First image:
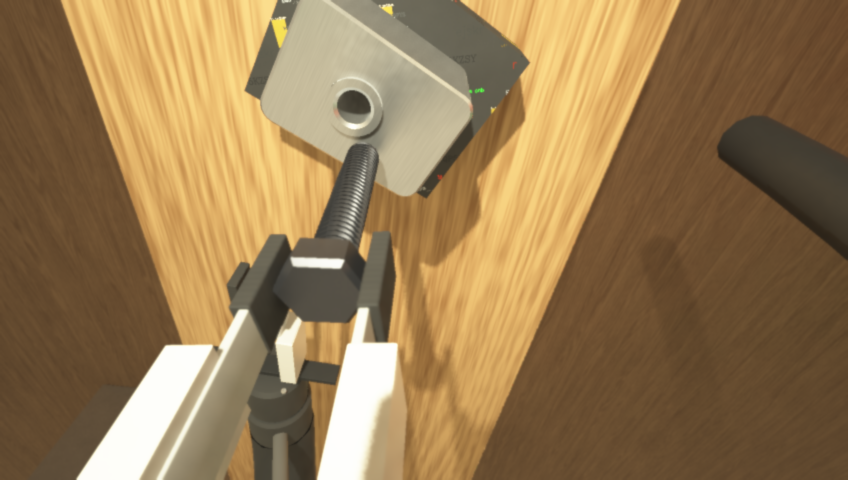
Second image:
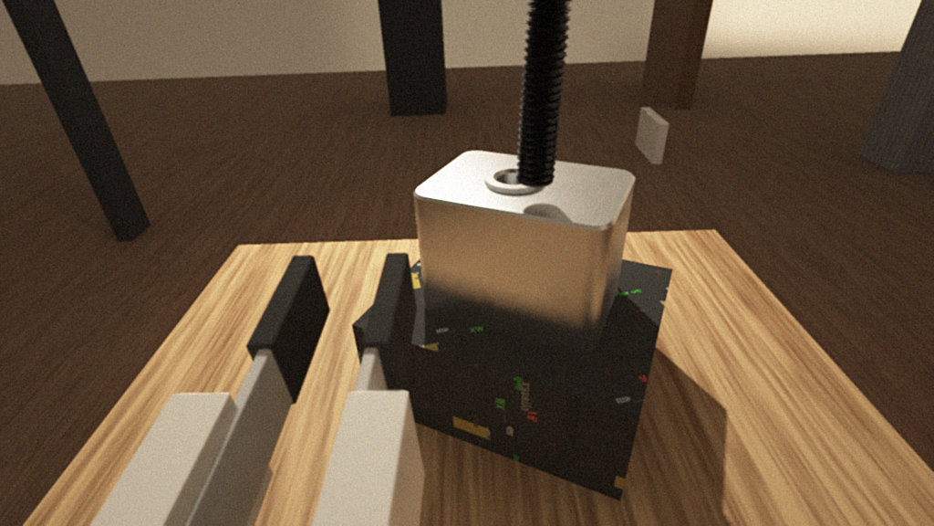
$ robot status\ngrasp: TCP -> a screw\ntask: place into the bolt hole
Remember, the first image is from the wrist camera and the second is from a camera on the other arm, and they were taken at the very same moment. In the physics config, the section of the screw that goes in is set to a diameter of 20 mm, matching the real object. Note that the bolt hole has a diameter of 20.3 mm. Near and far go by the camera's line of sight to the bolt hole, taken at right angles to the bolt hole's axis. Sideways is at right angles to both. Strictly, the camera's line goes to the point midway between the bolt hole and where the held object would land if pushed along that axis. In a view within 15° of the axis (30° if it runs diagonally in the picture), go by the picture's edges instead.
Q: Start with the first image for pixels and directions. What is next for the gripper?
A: Shift the screw 17.3 mm to the left and 20.7 mm nearer to the camera. Then guide it straight in.

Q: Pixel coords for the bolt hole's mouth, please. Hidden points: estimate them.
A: (353, 108)

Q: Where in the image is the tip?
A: (363, 156)

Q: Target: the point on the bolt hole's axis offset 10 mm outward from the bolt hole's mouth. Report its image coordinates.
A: (350, 114)

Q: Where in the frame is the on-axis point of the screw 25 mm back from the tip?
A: (357, 174)

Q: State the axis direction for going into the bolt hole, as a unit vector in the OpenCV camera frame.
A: [0.04, -0.58, 0.81]

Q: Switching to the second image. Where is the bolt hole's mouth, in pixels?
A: (514, 176)

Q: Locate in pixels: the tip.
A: (534, 180)

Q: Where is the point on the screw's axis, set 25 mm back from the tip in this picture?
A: (538, 132)

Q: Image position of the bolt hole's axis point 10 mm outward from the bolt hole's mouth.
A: (514, 159)

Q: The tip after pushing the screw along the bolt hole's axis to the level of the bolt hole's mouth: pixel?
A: (533, 194)

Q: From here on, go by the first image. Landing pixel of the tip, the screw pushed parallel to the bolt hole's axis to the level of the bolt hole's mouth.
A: (365, 151)
